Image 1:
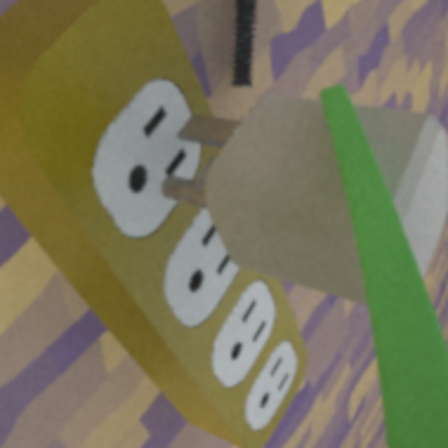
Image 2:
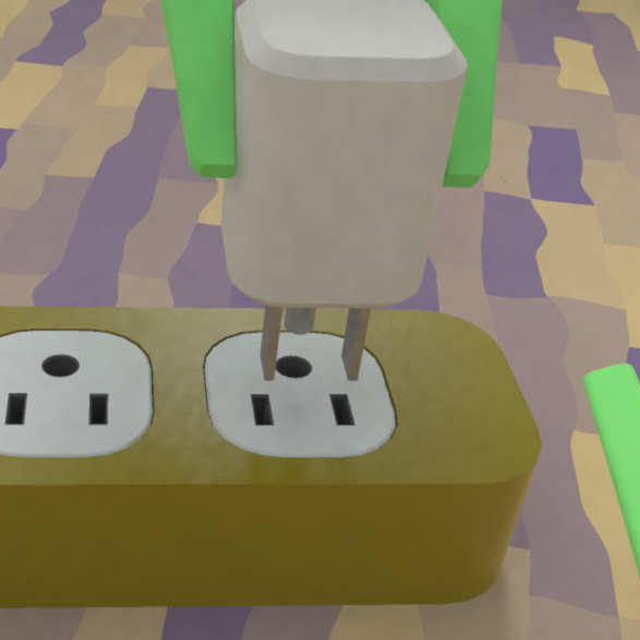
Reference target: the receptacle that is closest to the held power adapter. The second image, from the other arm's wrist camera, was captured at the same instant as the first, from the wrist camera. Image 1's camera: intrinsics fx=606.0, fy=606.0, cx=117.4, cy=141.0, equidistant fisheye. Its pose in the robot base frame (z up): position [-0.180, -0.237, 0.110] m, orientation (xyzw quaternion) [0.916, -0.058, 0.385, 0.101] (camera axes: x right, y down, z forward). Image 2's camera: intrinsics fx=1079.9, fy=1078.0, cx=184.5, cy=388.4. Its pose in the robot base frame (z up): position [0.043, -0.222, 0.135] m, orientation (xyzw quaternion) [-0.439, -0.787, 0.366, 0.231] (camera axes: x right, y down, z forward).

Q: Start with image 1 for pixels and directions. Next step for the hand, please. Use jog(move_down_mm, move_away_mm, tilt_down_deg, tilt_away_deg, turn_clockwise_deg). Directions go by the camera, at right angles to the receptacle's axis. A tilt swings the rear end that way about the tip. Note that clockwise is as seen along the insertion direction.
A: jog(0.0, 0.0, 0, 0, 0)
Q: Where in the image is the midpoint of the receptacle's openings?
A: (153, 159)
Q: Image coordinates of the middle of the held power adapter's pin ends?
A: (182, 165)
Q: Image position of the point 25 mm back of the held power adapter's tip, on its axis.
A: (288, 188)
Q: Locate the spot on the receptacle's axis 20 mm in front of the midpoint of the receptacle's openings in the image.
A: (230, 175)
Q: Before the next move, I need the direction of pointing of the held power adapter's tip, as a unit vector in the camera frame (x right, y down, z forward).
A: [-0.71, -0.14, 0.68]
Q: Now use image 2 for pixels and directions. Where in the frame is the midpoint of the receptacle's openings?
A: (297, 389)
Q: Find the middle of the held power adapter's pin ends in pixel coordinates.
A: (303, 349)
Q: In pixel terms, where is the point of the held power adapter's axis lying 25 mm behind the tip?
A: (323, 208)
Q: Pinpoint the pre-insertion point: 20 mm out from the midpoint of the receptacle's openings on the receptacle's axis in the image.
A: (312, 285)
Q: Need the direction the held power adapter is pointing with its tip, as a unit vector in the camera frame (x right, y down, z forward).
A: [-0.04, 0.78, 0.62]
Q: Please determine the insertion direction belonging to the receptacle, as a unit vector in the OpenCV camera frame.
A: [-0.04, 0.78, 0.63]
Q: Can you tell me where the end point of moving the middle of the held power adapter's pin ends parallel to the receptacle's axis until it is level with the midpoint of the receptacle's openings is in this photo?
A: (297, 389)
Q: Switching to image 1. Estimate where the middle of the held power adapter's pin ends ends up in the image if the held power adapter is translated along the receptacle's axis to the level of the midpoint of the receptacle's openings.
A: (153, 159)
